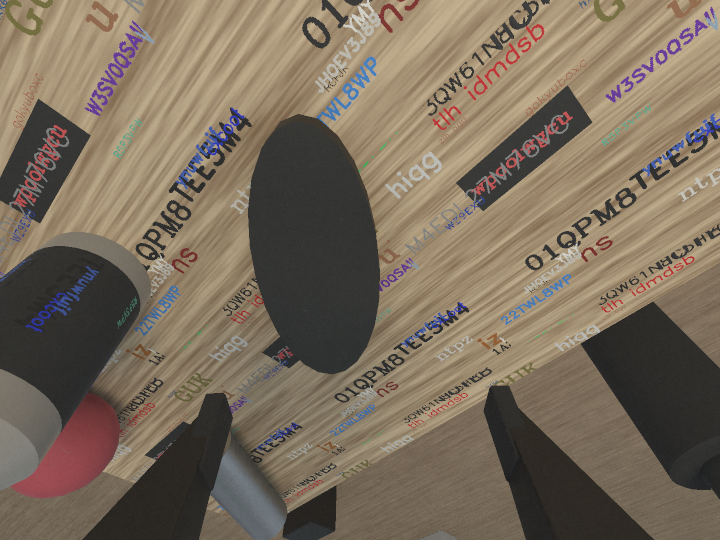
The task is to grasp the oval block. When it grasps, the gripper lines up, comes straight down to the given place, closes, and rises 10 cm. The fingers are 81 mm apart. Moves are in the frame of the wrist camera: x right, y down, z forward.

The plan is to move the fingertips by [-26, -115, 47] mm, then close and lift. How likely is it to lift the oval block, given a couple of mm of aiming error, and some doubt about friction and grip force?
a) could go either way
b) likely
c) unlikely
c
